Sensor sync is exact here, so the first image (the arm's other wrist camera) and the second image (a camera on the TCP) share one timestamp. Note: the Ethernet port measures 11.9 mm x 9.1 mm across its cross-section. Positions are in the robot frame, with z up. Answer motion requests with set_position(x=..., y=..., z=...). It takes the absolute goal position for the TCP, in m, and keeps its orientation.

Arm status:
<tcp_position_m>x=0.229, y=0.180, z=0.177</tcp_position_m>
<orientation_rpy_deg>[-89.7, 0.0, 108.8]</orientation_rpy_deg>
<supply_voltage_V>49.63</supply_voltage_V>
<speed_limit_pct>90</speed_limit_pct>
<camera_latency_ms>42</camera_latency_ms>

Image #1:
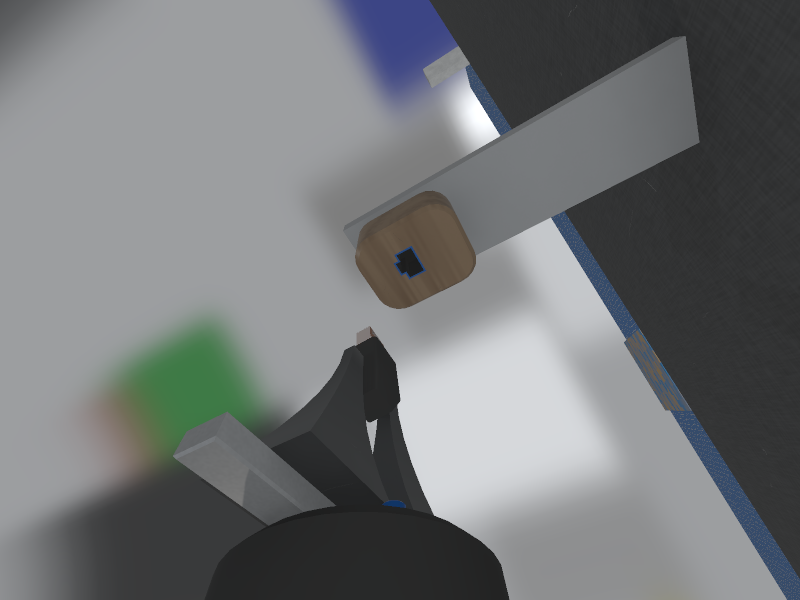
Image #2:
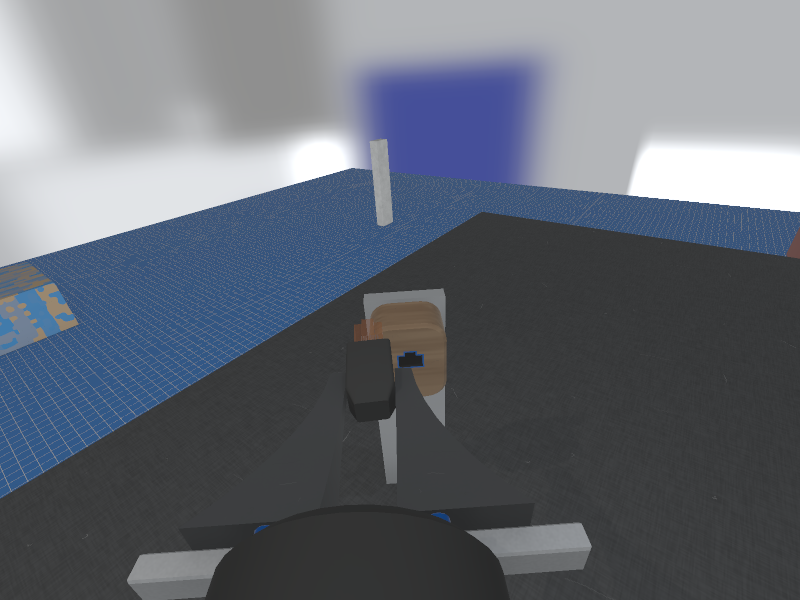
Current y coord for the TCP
0.180
